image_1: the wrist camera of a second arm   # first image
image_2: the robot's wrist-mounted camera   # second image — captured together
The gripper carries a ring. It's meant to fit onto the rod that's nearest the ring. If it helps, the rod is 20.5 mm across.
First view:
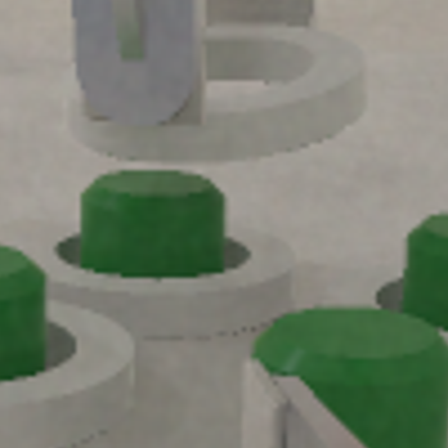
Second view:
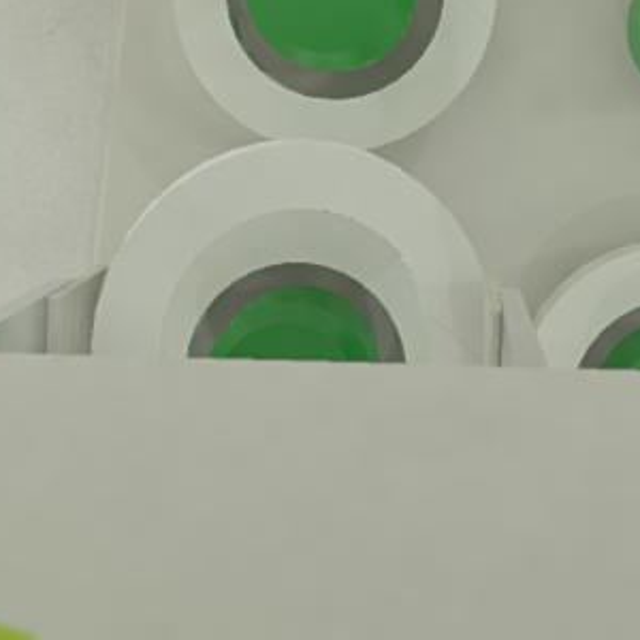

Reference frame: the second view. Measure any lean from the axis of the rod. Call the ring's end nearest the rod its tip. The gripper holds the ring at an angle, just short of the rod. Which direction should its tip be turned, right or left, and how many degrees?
Right, 10 degrees
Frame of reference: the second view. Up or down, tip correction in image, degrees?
Down 3°
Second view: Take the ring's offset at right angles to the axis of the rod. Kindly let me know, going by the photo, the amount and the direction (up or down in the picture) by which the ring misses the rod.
Up, 10 mm
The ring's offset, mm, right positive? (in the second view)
2 mm
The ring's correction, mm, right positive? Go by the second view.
-2 mm
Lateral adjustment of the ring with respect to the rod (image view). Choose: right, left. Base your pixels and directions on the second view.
Left
